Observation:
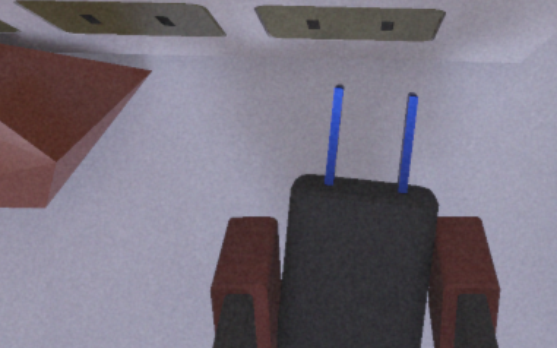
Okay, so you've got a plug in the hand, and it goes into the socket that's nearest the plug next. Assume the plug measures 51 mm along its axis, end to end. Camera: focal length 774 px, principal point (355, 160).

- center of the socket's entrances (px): (350, 25)
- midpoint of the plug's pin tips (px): (376, 89)
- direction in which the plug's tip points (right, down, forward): [0.11, -0.98, -0.16]
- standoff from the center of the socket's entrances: 10.9 mm
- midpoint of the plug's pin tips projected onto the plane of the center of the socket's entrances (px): (377, 26)
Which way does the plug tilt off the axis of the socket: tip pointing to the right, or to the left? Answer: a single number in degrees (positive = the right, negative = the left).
+5
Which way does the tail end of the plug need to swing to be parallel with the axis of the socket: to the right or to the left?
right
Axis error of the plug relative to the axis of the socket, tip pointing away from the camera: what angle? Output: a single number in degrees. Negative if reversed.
-12
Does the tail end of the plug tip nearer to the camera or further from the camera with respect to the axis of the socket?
further
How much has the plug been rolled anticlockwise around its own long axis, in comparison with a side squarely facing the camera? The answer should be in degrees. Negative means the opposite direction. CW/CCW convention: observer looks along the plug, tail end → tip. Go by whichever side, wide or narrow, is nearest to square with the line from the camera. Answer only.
-1
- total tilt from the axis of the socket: 13°
